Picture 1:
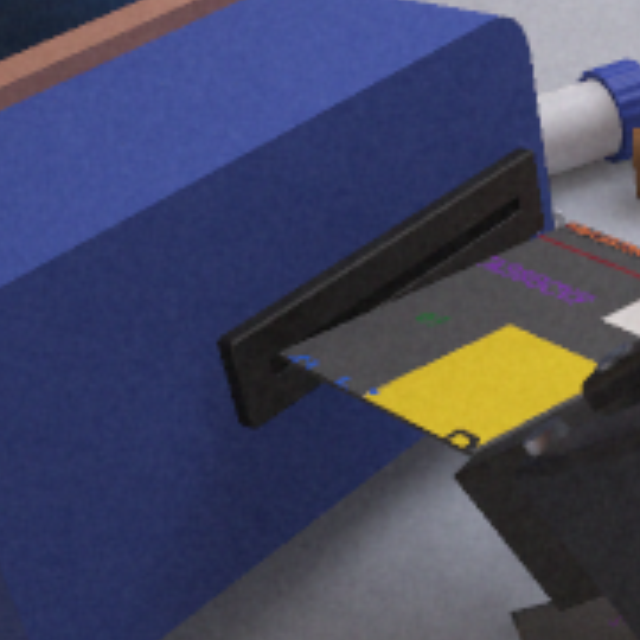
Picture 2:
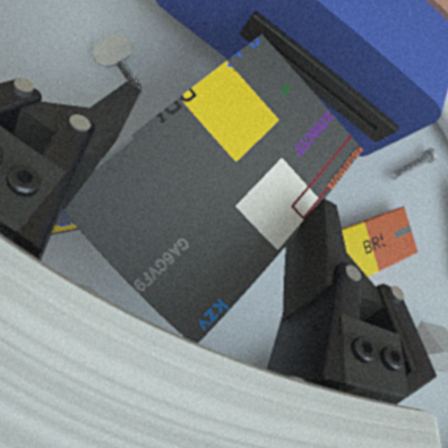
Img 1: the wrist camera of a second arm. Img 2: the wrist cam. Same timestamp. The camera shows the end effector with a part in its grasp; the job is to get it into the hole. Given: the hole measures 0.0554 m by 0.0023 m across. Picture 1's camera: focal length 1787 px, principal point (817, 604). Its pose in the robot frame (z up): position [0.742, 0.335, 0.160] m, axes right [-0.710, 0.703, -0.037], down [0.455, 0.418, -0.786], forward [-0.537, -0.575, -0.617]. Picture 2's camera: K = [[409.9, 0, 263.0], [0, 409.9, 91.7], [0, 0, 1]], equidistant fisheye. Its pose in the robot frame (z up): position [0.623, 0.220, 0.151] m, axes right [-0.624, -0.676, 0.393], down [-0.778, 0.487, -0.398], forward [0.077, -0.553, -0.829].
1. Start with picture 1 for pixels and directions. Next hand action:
Tilt the part's tail end 7° toward the top of the picture and 9° further from the camera, pivoting on its tip. Twist it 2° anticlockwise, as seen from its tail end. Then slide it straight in.
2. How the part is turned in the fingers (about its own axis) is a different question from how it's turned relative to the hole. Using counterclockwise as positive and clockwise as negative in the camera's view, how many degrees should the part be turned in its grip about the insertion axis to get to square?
+2°
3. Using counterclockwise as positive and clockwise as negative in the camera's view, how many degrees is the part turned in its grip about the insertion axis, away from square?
-2°
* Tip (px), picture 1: (434, 285)
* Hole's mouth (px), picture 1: (405, 280)
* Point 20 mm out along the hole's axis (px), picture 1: (516, 309)
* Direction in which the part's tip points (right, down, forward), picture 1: [-0.76, -0.38, 0.53]
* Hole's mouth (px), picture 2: (318, 83)
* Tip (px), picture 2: (313, 92)
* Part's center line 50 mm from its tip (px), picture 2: (214, 190)
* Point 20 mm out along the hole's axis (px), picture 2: (294, 123)
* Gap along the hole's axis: 5.4 mm
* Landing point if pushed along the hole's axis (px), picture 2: (319, 82)
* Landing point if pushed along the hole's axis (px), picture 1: (404, 277)
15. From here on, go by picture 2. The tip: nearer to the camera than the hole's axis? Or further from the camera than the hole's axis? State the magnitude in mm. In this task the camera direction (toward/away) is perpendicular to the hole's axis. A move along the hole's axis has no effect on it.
Nearer, 0.4 mm
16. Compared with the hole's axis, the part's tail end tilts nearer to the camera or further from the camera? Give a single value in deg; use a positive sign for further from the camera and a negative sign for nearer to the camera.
-2
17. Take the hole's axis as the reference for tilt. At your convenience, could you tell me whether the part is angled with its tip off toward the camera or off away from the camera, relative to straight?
Away
